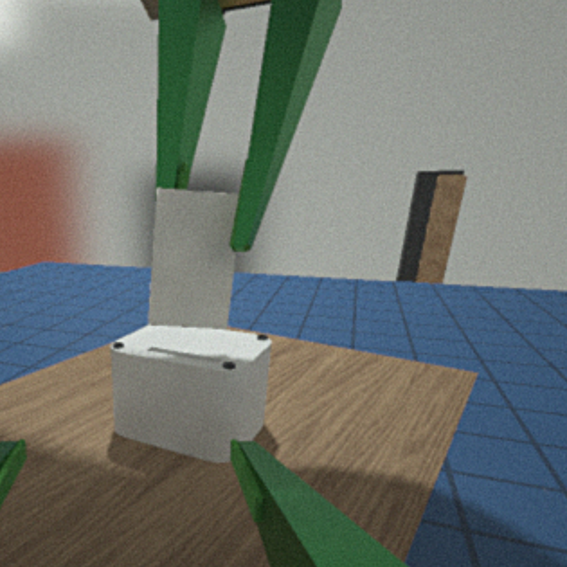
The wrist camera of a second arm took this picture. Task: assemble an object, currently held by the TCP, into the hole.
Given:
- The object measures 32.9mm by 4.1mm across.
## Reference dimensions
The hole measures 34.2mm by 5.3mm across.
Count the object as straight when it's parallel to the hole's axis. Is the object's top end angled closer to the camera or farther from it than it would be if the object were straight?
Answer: It's angled farther from the camera.
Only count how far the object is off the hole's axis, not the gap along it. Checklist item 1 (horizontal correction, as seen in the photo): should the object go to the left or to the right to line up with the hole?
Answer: Left
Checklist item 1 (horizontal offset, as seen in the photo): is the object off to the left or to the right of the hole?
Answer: Right
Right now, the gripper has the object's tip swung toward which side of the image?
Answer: Left
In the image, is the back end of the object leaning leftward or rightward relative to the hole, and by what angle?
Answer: Rightward, 4°
